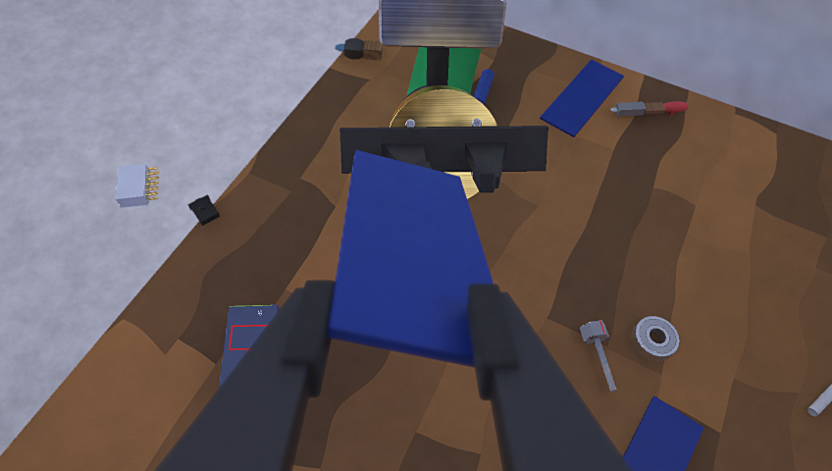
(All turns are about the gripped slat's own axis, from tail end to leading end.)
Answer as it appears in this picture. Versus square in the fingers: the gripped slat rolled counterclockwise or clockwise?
Clockwise
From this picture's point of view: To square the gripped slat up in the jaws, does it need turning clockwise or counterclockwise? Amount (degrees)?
14 degrees counterclockwise
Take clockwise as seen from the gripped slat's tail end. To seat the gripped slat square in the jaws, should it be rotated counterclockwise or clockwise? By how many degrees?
14 degrees counterclockwise
